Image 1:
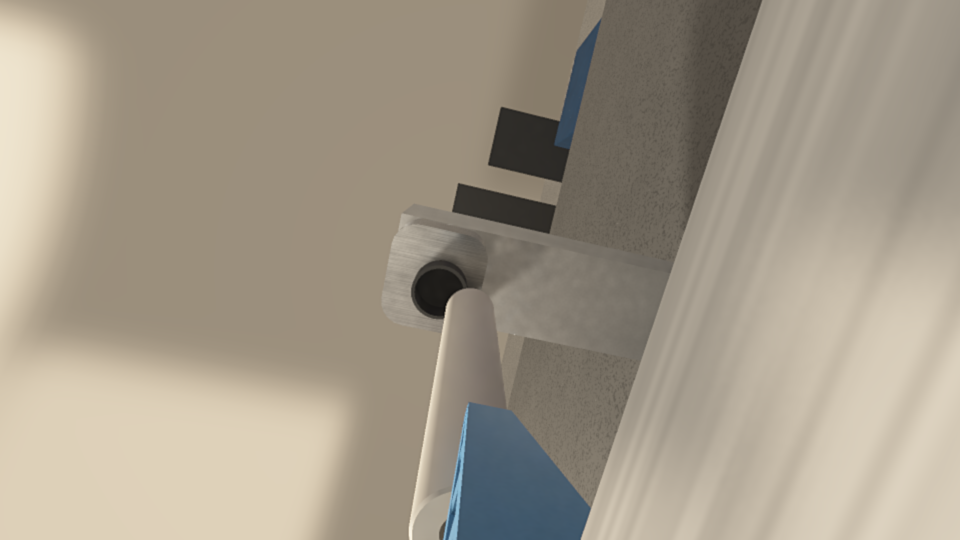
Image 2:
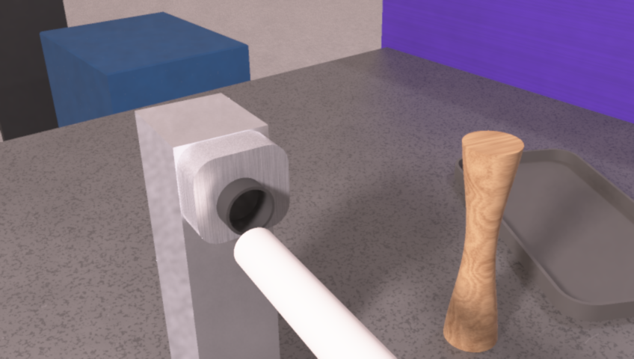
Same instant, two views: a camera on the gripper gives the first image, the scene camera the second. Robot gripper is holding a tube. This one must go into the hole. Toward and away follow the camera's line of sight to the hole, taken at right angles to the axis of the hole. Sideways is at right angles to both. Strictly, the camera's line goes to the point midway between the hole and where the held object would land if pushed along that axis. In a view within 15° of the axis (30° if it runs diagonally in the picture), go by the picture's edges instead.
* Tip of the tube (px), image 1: [470, 311]
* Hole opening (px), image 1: [439, 292]
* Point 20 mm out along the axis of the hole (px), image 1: [435, 309]
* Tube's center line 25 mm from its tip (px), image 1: [469, 339]
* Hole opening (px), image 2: [251, 211]
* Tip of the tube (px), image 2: [254, 247]
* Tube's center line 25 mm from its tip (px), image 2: [284, 280]
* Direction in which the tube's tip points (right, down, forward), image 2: [-0.50, -0.38, 0.78]
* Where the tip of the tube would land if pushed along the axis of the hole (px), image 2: [247, 240]
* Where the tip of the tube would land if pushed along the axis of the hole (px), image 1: [470, 305]
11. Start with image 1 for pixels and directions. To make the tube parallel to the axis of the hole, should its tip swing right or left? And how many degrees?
1° left
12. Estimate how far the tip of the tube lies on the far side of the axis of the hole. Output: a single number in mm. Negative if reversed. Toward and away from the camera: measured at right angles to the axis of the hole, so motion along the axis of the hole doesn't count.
4.1
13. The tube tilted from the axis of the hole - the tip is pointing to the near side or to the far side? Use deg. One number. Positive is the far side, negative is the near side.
-2
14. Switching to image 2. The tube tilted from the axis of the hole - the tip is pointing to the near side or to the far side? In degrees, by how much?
2° to the far side
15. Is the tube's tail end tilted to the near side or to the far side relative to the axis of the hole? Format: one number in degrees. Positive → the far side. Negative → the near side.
-2
